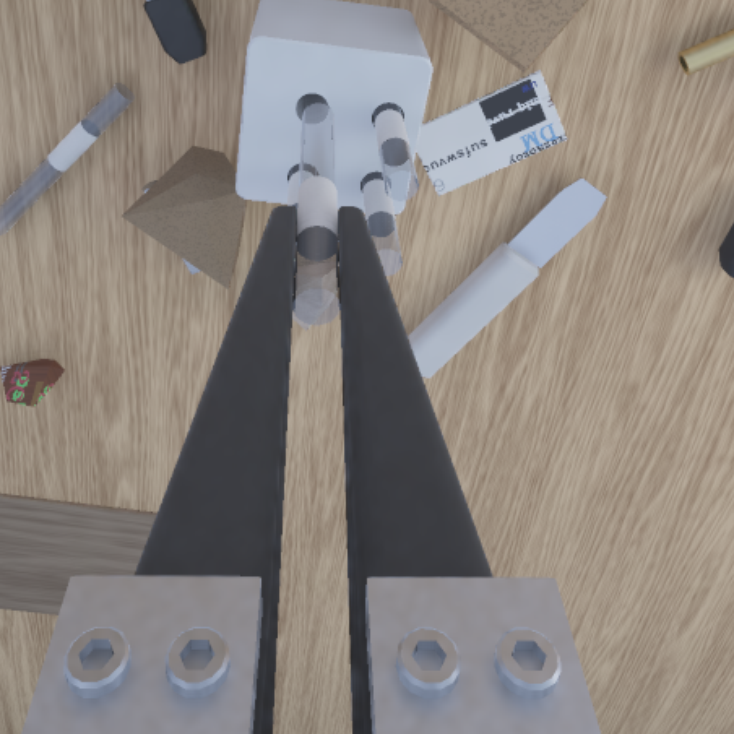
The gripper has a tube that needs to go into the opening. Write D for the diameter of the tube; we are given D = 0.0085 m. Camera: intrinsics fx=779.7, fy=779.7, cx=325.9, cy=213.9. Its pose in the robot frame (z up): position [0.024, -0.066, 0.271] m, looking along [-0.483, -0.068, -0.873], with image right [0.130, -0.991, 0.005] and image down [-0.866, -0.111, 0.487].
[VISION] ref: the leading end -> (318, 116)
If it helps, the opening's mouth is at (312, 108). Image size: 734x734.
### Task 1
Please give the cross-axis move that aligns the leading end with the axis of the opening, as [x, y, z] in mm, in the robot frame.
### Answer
[-6.9, 1.0, 0.0]

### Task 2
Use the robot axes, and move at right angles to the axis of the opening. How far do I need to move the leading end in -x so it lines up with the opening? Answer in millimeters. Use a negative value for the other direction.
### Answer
6.9

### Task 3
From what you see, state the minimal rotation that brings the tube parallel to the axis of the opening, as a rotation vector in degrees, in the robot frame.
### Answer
[0, 3, 0]

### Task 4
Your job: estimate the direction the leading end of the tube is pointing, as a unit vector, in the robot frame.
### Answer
[0.05, 0.01, -1.00]

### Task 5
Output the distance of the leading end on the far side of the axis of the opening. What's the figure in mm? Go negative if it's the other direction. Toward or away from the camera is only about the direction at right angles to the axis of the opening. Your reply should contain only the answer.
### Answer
-6.8

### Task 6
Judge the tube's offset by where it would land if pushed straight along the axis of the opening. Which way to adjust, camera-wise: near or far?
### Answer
Far.

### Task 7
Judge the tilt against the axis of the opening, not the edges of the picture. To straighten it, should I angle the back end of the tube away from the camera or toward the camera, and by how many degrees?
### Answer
Toward the camera, 3 degrees

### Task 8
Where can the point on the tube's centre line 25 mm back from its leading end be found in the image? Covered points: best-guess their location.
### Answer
(317, 160)

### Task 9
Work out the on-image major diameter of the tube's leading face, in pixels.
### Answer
29

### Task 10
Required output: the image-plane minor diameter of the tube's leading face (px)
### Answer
26

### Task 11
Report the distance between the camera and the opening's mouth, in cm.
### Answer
23.4 cm

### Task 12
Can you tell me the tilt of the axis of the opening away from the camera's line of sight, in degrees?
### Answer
21

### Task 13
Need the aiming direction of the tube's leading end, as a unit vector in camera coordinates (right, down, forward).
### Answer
[-0.01, -0.53, 0.85]

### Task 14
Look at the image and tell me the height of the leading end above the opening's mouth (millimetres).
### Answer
22.5

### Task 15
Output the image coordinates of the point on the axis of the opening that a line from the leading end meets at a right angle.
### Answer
(311, 139)

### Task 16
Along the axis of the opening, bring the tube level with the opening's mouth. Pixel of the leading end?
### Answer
(318, 87)
